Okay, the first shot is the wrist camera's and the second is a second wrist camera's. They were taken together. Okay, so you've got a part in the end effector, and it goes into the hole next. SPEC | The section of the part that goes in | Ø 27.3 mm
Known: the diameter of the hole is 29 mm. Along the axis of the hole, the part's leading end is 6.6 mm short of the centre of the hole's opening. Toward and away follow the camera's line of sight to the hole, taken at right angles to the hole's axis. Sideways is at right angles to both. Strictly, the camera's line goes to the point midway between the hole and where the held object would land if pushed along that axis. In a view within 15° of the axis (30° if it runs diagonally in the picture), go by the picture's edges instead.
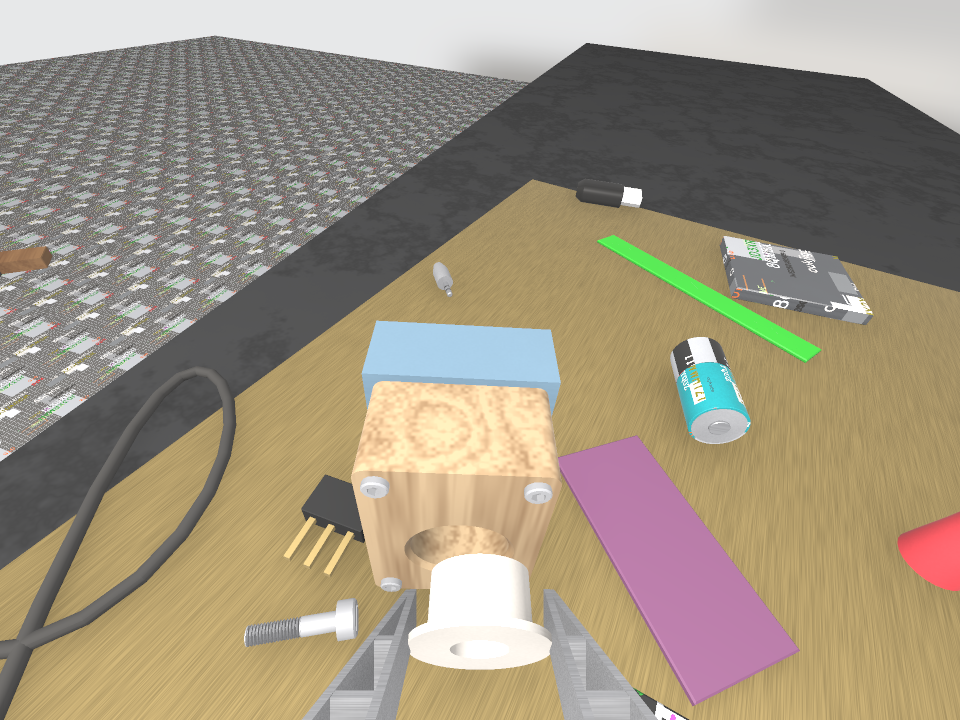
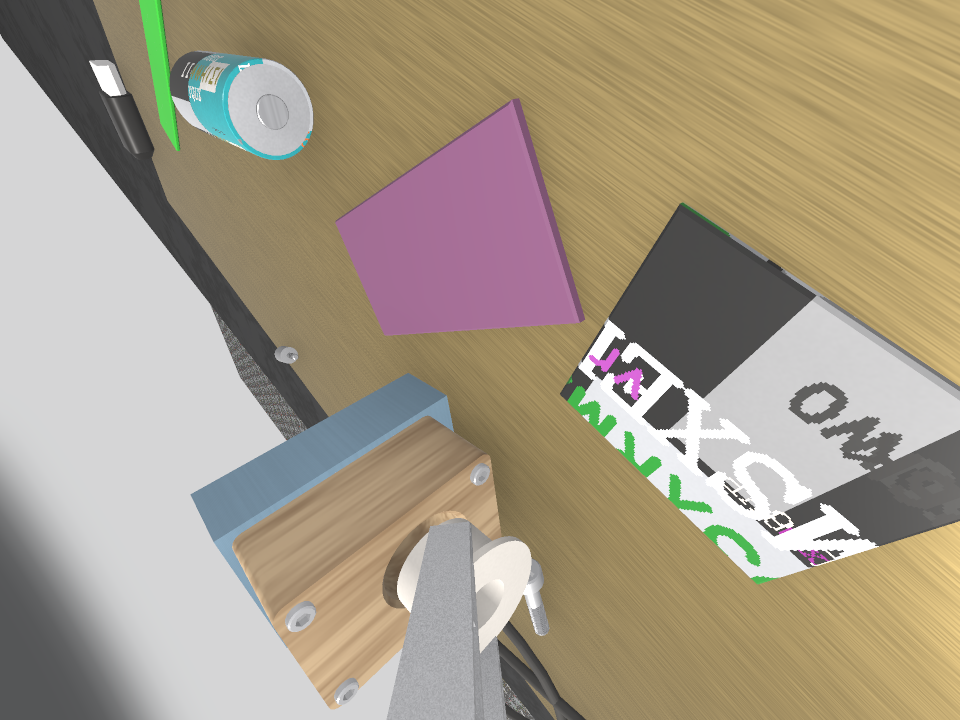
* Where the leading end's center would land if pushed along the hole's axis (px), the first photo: (480, 551)
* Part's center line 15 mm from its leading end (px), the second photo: (474, 598)
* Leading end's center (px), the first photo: (480, 575)
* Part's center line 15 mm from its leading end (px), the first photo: (480, 635)
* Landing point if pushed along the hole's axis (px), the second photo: (424, 547)
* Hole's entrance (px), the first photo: (459, 551)
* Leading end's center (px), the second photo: (438, 562)
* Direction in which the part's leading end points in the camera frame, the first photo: [0.00, -0.67, 0.74]
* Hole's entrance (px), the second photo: (429, 559)
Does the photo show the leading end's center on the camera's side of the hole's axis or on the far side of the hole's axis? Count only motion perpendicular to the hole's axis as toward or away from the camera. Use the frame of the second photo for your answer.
Camera's side
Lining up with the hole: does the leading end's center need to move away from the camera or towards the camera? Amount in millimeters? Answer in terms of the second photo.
Away, 5.9 mm
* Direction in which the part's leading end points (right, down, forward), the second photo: [-0.68, -0.32, 0.66]
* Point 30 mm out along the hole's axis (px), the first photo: (455, 674)
